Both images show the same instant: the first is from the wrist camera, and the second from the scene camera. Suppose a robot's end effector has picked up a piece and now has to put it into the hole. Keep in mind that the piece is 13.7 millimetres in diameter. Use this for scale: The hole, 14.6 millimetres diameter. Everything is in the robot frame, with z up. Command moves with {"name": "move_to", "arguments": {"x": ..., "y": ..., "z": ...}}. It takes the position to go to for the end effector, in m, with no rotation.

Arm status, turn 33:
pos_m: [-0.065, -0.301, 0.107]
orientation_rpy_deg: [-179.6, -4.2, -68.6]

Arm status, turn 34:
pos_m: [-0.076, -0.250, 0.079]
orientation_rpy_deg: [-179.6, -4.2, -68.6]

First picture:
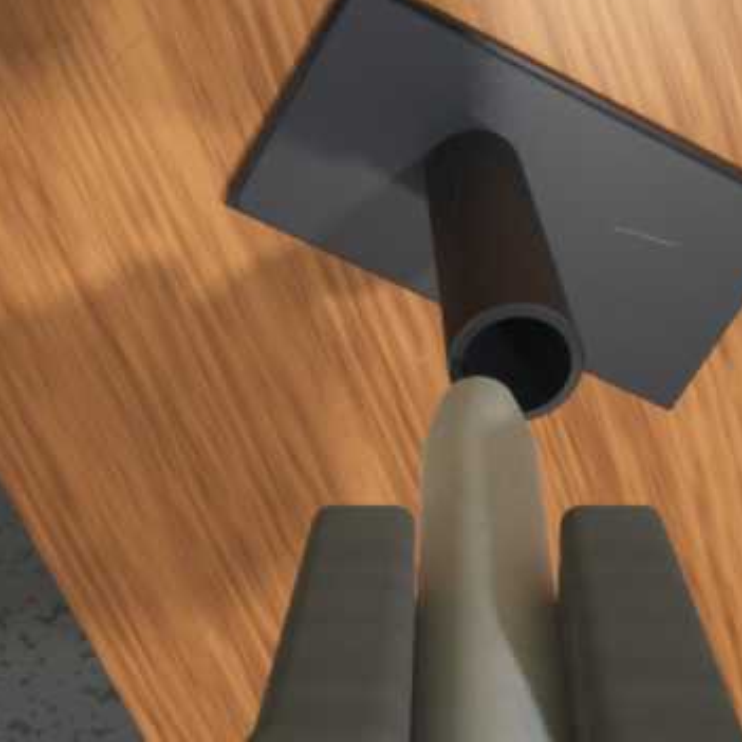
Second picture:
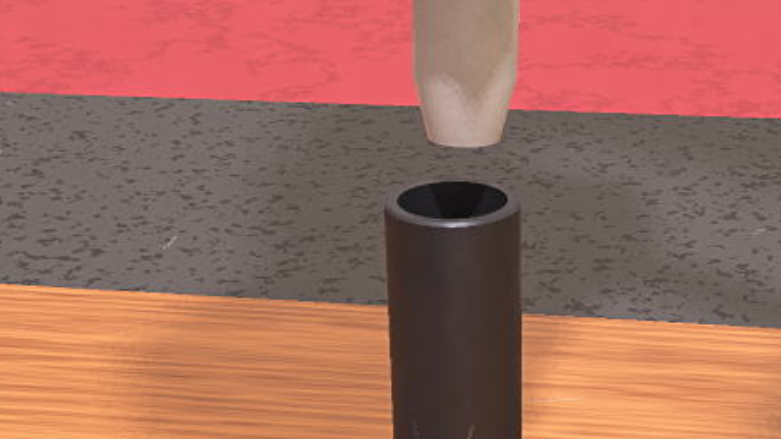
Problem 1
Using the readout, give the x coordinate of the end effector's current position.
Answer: -0.076 m
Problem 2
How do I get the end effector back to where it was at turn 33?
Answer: {"name": "move_to", "arguments": {"x": -0.065, "y": -0.301, "z": 0.107}}
